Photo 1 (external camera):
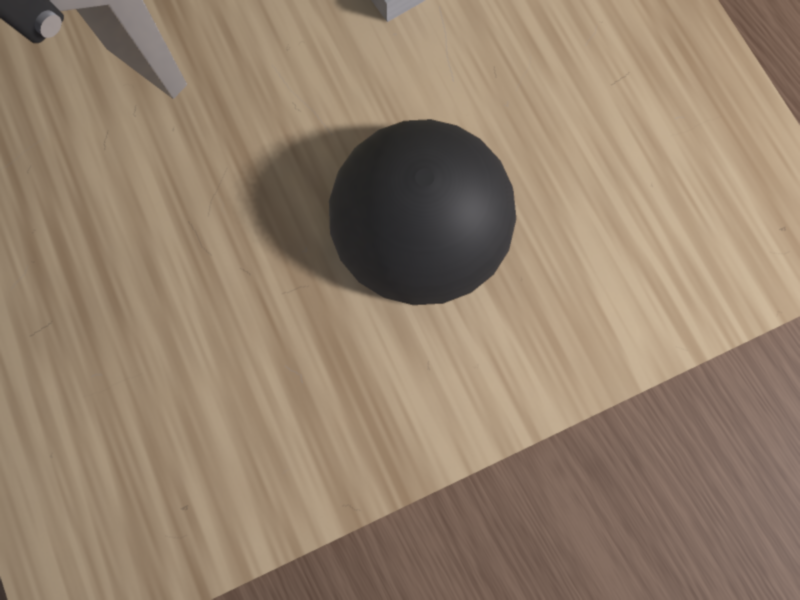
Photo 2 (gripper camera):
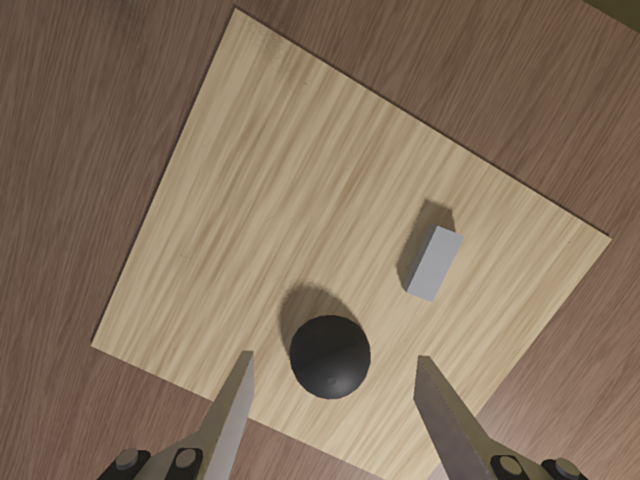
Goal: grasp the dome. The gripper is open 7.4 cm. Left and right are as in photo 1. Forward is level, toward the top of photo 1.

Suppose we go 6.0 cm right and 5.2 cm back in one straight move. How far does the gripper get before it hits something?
All the way
